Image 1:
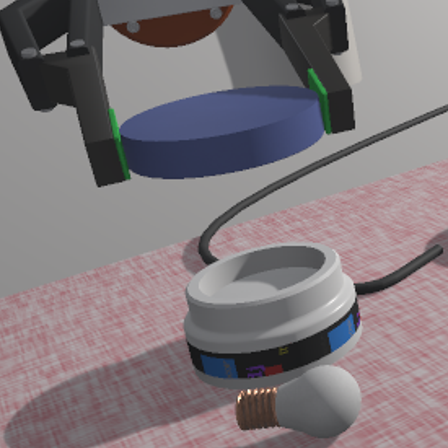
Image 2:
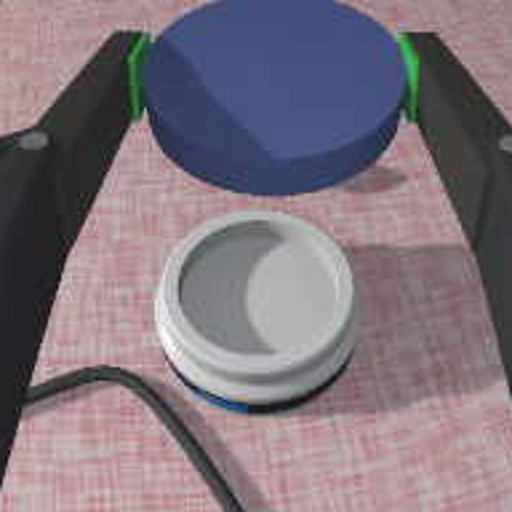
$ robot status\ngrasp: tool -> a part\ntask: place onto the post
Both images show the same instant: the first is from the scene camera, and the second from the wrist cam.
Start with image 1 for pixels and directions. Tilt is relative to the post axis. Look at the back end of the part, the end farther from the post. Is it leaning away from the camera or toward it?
Toward it
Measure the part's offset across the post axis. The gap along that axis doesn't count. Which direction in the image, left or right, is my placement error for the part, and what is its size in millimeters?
Left, 1.9 mm
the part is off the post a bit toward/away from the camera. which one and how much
toward, 20.9 mm
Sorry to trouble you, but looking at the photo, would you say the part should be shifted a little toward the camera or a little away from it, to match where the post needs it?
away
